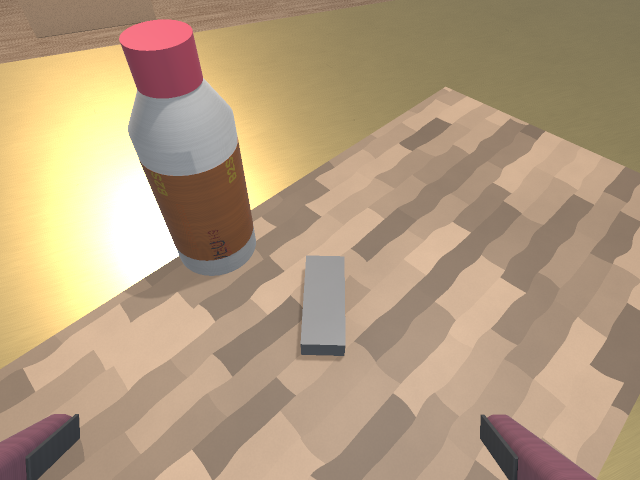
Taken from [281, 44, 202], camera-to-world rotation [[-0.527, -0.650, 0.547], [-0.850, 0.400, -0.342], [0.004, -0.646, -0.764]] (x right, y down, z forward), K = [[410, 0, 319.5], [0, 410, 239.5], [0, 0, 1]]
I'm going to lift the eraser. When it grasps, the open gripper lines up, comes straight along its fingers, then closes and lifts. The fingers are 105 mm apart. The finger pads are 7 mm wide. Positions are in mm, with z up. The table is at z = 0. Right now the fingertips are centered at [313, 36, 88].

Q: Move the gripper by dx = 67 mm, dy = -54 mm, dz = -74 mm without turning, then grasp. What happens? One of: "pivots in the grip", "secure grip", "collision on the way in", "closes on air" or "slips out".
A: secure grip

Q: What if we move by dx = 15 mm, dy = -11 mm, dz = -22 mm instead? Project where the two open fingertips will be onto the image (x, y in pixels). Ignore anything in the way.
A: [135, 387] and [450, 388]
